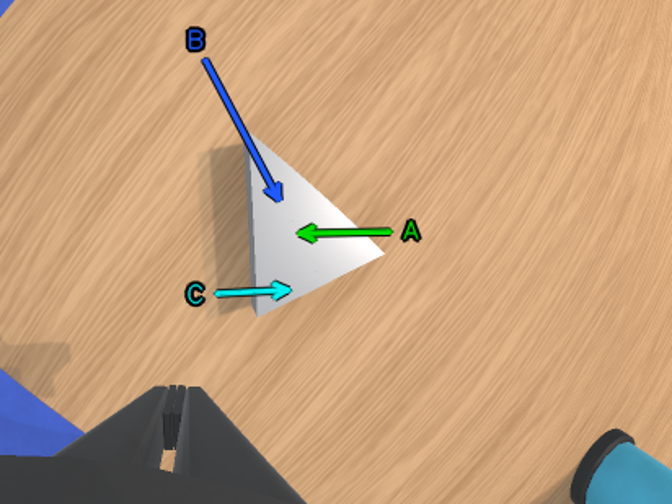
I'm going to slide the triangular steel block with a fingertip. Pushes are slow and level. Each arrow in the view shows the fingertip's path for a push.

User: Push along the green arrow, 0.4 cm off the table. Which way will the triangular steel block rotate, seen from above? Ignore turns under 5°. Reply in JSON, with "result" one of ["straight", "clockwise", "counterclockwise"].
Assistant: {"result": "clockwise"}
